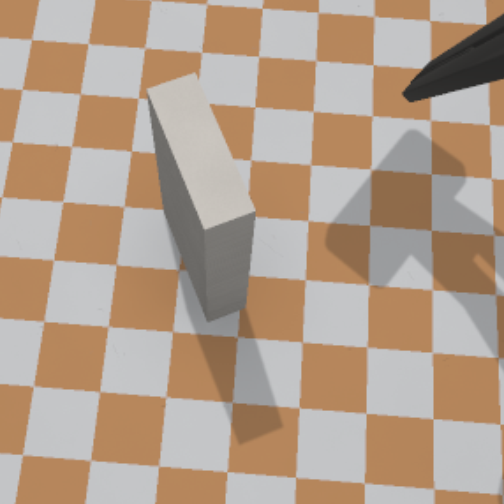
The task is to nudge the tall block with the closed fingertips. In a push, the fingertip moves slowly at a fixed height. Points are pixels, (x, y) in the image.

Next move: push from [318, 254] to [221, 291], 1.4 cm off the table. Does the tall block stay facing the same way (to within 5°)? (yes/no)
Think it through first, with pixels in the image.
In the image, it goes mostly left.
The center of mass is at [202, 211]. Projected to the push's height, it's at [203, 248].
The push's line passes below the center of mass.
Pushing left, below the center of mass, turns it clockwise.
Answer: no
